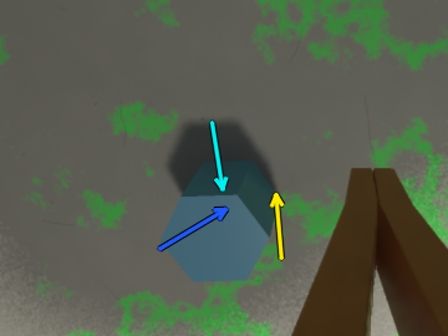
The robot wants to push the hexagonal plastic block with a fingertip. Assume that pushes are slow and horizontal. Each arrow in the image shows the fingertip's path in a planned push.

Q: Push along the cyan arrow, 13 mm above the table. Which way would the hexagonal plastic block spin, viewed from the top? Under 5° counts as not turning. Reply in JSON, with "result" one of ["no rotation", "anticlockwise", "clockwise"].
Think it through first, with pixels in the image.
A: The push goes from [212, 122] to [222, 188].
In the image, it goes mostly down.
The center of mass is at [224, 218]. Projected to the push's height, it's at [226, 211].
The push's line passes through the center of mass.
Pushing down, through the center of mass, slides it with almost no turn.
Answer: {"result": "no rotation"}
